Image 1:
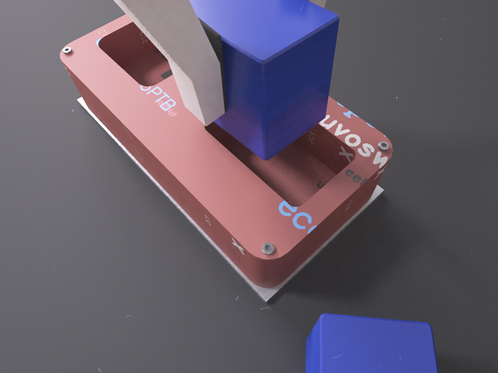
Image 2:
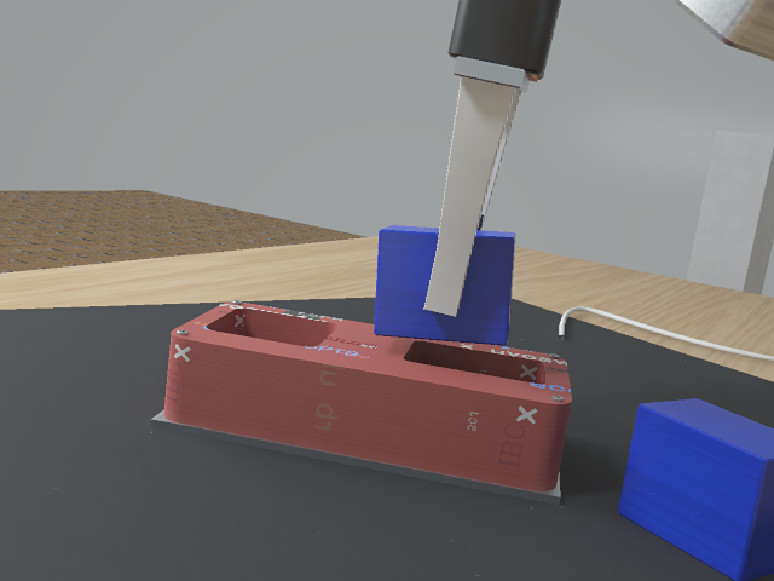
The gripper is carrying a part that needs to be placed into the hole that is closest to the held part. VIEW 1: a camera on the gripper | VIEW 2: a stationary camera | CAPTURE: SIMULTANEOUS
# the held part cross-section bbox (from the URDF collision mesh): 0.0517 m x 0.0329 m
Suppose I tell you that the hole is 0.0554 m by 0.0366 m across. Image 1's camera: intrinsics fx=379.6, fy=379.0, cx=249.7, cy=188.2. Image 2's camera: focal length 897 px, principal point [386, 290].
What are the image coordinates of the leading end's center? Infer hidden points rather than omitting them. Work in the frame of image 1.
[250, 106]
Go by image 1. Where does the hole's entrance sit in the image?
[278, 139]
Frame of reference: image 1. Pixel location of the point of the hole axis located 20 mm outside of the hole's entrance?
[280, 105]
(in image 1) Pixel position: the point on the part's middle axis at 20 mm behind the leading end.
[248, 64]
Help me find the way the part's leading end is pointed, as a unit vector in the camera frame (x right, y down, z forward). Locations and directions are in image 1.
[0.05, 0.60, 0.80]
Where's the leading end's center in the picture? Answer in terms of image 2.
[443, 333]
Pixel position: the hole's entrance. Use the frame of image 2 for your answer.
[476, 361]
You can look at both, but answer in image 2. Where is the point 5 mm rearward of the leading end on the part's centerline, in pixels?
[444, 321]
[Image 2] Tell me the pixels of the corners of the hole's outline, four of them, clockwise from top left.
[414, 339], [544, 361], [545, 385], [402, 360]
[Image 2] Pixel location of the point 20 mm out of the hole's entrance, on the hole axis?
[483, 312]
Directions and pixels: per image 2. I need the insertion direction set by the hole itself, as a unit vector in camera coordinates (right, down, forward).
[-0.13, 0.97, 0.19]
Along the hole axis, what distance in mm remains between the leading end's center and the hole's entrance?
9.2 mm
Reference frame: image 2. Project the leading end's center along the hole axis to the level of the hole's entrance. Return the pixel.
[440, 355]
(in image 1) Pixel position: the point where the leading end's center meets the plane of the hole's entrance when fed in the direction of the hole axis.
[251, 121]
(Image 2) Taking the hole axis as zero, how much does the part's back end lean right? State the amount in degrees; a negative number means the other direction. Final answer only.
-5.1
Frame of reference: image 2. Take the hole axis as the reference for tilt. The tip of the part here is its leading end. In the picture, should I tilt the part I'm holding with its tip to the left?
Yes
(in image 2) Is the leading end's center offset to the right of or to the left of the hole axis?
Left
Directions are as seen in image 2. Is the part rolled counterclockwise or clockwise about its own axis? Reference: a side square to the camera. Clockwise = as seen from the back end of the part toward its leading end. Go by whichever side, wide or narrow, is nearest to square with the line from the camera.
Clockwise
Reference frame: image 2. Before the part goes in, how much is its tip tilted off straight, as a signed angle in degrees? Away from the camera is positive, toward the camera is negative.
-2.8°
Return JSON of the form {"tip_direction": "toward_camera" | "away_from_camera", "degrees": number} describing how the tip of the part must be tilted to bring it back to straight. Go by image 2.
{"tip_direction": "away_from_camera", "degrees": 2.8}
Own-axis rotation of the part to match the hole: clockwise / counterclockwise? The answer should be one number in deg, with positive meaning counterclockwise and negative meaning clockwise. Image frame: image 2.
0.0
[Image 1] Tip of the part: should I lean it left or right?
Left.
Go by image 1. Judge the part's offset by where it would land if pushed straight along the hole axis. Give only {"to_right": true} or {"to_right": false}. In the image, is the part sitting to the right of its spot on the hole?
{"to_right": false}
